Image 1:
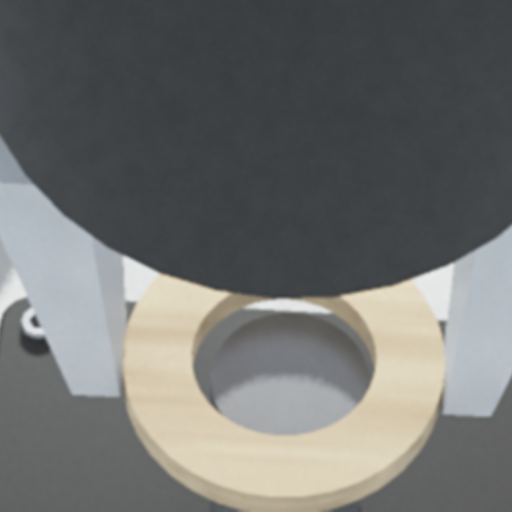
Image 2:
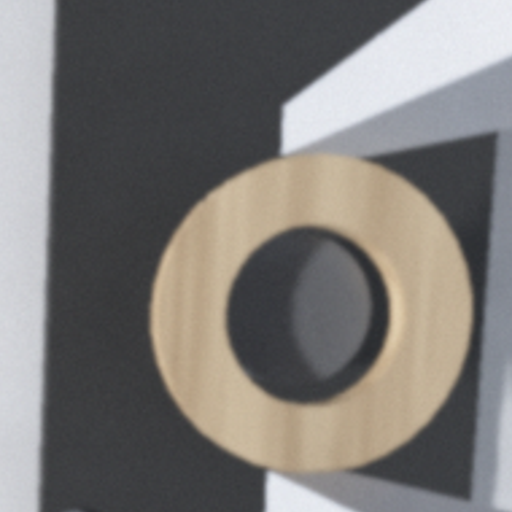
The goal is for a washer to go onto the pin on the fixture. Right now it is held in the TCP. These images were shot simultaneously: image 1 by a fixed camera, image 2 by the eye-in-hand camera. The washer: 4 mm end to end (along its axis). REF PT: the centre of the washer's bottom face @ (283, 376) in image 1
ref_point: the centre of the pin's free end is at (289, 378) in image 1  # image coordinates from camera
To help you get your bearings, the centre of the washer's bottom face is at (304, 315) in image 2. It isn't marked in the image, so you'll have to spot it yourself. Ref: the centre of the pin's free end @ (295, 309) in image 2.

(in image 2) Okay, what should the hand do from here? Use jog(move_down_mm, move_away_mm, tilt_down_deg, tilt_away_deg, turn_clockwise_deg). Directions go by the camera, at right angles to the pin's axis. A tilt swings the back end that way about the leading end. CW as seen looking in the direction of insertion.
jog(-0.8, -0.6, 0, 0, 0)
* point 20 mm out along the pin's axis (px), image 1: (293, 280)
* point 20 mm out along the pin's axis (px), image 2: (355, 309)
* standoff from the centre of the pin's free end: 1.4 mm
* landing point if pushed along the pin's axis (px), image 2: (300, 315)
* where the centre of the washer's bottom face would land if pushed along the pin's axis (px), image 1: (283, 383)
